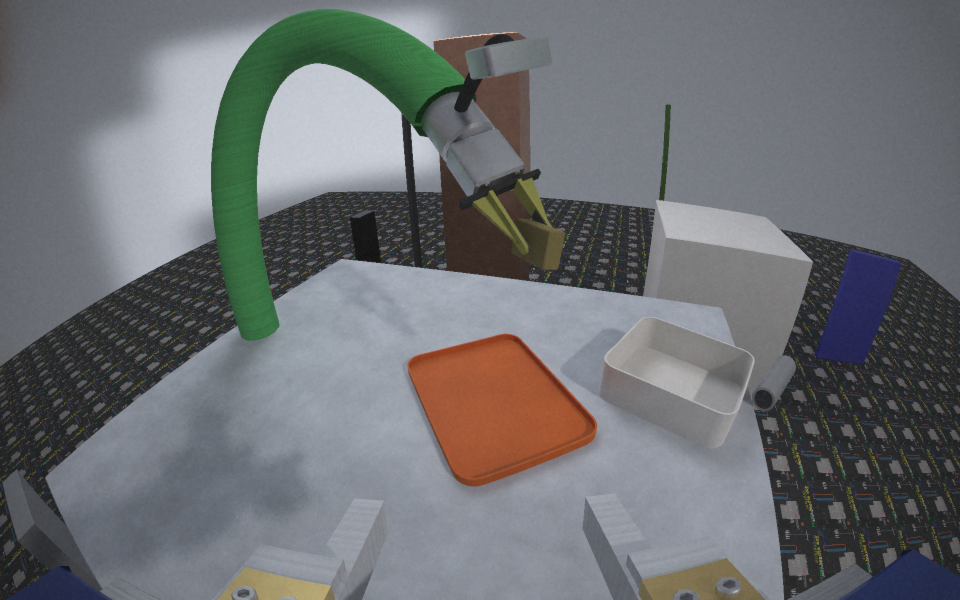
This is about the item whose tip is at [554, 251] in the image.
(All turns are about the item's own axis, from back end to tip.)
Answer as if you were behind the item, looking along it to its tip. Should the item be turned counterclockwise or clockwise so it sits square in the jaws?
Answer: Clockwise
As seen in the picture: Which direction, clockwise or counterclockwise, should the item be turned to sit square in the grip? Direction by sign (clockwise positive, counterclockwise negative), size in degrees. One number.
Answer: -26
